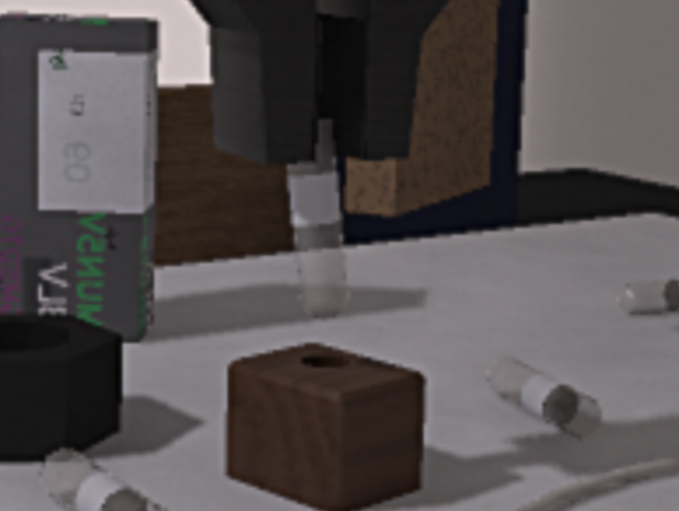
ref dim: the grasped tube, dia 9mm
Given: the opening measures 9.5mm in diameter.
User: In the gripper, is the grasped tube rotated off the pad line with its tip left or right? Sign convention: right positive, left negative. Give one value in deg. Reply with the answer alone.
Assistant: +5
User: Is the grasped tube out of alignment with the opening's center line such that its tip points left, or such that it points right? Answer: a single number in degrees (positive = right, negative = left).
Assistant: +7
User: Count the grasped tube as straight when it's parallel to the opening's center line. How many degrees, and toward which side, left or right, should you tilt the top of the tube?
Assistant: 7 degrees, right
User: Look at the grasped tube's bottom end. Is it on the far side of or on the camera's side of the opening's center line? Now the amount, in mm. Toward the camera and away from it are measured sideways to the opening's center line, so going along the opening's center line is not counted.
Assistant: Can't tell exactly from this view: probably between 8 mm to the camera's side and 3 mm to the far side. I'd look again from closer, or from another side.
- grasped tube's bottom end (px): [325, 318]
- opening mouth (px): [325, 361]
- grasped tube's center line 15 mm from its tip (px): [318, 240]
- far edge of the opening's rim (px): [325, 355]
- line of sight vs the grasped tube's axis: 78 degrees
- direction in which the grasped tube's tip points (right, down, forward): [0.09, 0.99, 0.12]
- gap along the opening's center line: 9 mm
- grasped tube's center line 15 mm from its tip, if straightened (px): [328, 240]
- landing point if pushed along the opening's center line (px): [324, 366]
